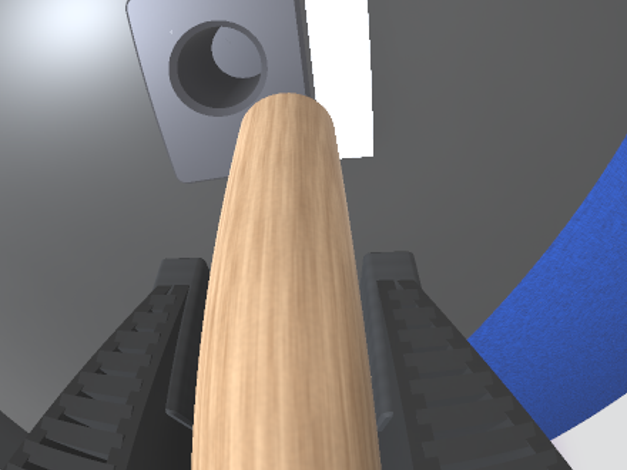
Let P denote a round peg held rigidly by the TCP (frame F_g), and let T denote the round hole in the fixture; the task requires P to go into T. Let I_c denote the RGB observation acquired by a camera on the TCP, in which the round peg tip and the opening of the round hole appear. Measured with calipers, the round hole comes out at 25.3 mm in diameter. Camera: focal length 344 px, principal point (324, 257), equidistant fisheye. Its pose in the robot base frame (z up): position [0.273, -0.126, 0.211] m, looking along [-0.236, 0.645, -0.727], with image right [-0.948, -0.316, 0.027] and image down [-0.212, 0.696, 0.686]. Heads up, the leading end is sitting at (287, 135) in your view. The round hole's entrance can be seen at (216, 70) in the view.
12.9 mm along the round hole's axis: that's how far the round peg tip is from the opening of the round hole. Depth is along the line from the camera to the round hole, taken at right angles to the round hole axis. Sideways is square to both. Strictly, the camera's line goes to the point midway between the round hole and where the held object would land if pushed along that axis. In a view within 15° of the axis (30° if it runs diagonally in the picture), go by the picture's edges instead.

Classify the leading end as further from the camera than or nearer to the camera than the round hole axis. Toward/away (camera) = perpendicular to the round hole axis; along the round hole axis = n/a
further

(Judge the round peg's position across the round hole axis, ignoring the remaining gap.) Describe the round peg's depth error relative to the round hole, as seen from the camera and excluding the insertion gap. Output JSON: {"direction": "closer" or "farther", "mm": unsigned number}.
{"direction": "farther", "mm": 3.1}

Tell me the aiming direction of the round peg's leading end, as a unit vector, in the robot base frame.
[0.08, -0.14, -0.99]

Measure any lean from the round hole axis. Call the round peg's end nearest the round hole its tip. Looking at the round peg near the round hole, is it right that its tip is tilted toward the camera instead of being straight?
Yes

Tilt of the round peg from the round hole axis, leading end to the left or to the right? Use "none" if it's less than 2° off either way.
left

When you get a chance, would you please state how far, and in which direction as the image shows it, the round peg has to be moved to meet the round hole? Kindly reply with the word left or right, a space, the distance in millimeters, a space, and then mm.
left 26.1 mm

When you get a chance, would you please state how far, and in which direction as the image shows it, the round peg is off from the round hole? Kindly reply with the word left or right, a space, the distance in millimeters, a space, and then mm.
right 26.1 mm

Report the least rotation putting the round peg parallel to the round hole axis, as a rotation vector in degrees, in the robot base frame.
[8, 5, 0]

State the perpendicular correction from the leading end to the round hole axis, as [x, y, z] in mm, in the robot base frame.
[24.5, -9.4, 0.0]

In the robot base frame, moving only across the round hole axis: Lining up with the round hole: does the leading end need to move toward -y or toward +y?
-y
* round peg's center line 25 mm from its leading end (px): (285, 199)
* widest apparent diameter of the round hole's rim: 85 px
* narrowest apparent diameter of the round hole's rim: 83 px
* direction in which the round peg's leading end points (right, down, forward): [-0.06, -0.79, 0.61]
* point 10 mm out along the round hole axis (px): (206, 78)
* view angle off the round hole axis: 19°
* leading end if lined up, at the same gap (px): (203, 81)
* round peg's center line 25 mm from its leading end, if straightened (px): (279, 183)
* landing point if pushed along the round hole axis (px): (290, 118)
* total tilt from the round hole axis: 9°
